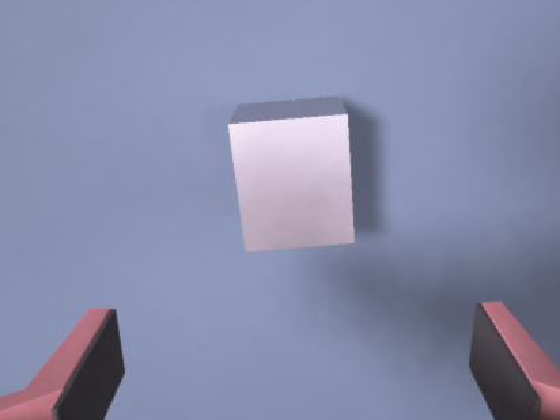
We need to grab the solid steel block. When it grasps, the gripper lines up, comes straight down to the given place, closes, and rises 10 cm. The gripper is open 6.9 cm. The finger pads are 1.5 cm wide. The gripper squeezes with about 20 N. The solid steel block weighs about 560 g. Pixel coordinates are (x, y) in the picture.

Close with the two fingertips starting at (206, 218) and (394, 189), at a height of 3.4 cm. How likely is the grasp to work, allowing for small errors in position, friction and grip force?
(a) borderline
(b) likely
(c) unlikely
b
